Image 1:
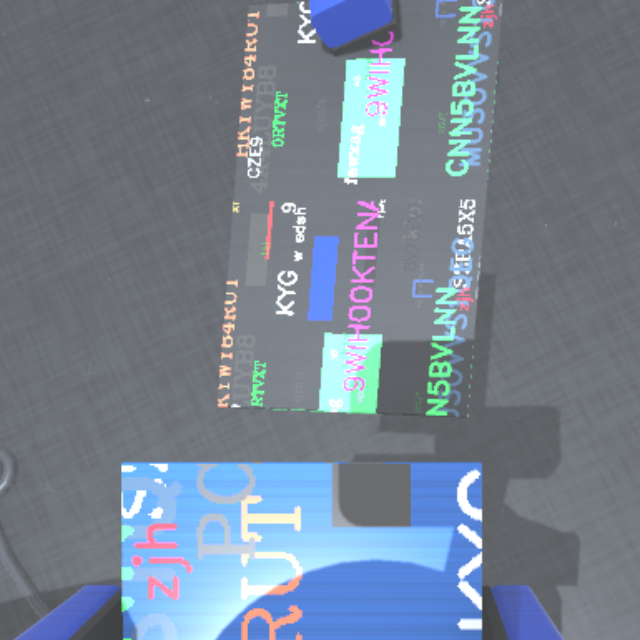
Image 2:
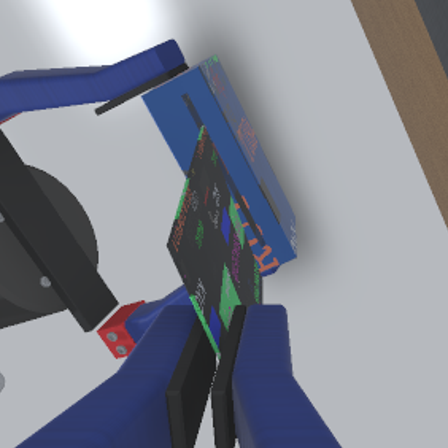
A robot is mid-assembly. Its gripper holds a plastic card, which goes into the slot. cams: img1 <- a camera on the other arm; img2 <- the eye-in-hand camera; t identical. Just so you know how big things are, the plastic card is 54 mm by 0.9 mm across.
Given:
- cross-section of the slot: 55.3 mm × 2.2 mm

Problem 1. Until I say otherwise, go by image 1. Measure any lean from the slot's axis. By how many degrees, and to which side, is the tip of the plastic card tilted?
5° to the left
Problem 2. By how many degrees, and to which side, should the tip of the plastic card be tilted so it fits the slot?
5° to the right
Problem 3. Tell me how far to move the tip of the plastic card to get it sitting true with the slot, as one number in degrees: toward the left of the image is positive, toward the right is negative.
-5°
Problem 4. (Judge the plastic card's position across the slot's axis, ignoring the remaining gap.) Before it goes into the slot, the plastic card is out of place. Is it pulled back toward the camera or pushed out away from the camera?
Pulled back
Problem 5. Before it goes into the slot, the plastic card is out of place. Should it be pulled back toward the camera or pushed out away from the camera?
Pushed out
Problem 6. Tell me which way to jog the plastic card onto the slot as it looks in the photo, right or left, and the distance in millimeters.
Left, 8.1 millimeters
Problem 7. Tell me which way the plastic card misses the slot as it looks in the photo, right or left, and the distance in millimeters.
Right, 8.1 millimeters
